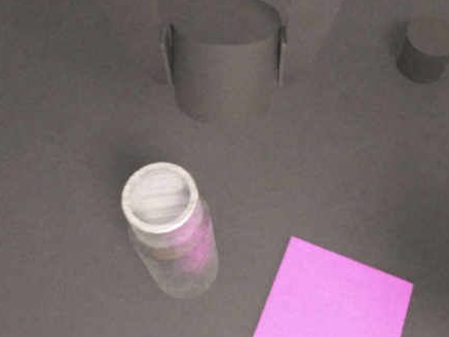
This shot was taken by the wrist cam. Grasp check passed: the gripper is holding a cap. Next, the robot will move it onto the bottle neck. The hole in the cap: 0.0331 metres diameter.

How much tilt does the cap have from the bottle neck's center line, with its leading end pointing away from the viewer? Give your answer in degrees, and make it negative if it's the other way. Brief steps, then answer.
Leading end at (224, 95)
30 mm back along its center line: (226, 20)
If it were straight, that would be at (220, 41)
The difference has a component of 22.8 px away from the viewer
At about 2.43 px/mm, that's 22.8 / 2.43 = 9.4 mm
Its upper end leans asin(9.4 / 30) = 18° that way, so its leading end points toward the viewer
So: -18
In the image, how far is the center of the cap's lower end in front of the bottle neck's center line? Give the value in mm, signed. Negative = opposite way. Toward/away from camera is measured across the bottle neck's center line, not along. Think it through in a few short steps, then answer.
Leading end at (224, 95), bottle neck at (159, 195)
Gap along the axis ≈ 43.0 mm
Pushed straight on, it lands at (228, 151)
Its miss has a component of 28.5 px away from the viewer
Scale that way ≈ 2.11 px/mm
Offset = 28.5 / 2.11 = 13.5 mm
So: -13.5
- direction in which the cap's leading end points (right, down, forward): [-0.05, 0.76, 0.65]
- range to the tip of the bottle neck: 21.8 cm
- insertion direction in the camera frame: [0.00, 0.50, 0.87]
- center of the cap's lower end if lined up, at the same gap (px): (140, 145)
